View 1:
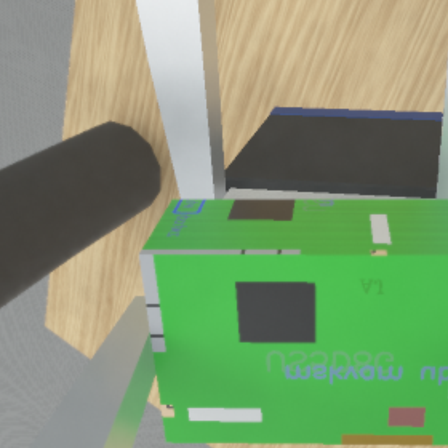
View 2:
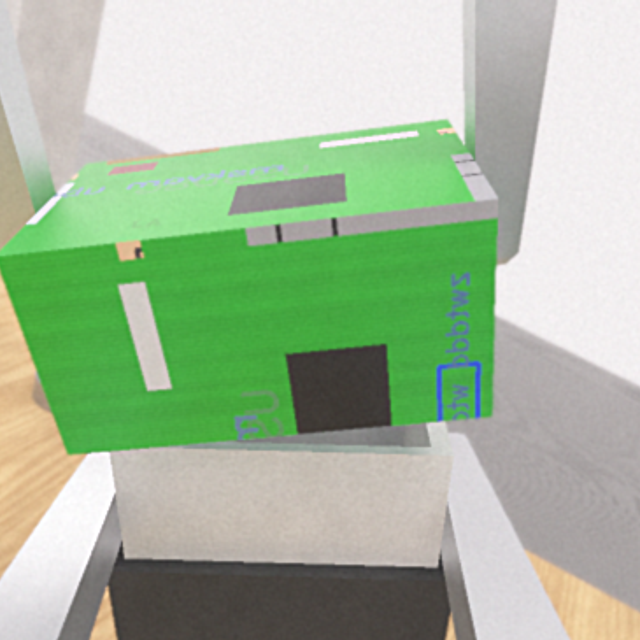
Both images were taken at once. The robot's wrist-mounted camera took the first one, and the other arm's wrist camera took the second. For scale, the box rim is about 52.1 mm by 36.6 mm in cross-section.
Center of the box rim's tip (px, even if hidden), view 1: (317, 299)
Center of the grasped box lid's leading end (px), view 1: (311, 288)
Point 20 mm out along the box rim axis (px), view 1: (302, 346)
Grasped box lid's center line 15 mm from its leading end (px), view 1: (308, 321)
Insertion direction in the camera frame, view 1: [0.16, -0.51, 0.84]
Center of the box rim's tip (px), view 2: (286, 393)
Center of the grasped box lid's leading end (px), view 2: (282, 364)
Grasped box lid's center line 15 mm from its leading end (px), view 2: (267, 271)
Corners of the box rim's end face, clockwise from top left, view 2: (154, 345), (427, 352), (454, 455), (108, 446)
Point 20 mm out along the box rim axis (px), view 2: (286, 280)
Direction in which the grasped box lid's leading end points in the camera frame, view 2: [0.12, 0.81, 0.58]
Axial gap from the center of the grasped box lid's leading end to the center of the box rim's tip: 9.7 mm
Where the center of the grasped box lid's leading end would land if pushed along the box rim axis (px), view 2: (282, 418)
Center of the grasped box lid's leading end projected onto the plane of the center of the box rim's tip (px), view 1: (318, 267)
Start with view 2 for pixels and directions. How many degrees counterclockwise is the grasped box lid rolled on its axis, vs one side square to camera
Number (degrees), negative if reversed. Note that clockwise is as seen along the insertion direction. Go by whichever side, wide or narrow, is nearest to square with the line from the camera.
-7
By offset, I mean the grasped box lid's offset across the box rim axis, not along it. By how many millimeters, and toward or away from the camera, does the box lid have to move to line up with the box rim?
8.6 mm away from the camera.
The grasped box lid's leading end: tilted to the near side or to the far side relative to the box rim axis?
Far side
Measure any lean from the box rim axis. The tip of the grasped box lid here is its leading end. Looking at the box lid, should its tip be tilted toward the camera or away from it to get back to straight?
toward
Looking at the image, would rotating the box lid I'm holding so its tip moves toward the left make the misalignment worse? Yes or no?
No
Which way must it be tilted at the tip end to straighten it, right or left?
left
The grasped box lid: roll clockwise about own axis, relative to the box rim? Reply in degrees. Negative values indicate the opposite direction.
0
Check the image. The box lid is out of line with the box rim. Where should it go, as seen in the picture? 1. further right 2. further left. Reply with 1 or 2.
1
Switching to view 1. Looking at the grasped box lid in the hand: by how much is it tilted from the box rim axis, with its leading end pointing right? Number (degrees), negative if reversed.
-7
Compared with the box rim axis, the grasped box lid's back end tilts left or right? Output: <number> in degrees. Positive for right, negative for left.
7
